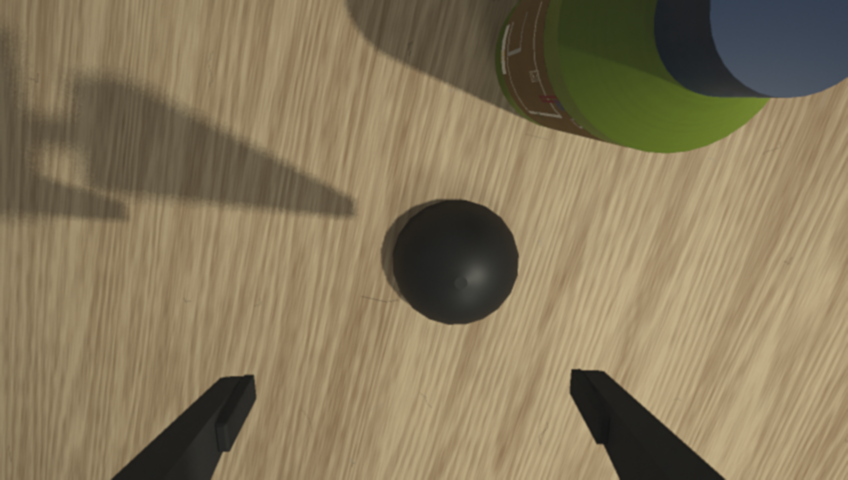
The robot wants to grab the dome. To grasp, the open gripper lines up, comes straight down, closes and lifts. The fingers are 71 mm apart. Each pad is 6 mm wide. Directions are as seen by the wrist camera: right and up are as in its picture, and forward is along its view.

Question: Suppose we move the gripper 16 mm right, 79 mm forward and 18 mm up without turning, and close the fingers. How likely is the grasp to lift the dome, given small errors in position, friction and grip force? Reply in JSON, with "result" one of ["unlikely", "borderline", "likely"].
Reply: {"result": "unlikely"}

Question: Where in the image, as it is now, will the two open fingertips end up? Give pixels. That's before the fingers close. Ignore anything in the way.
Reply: [364, 280] and [553, 277]
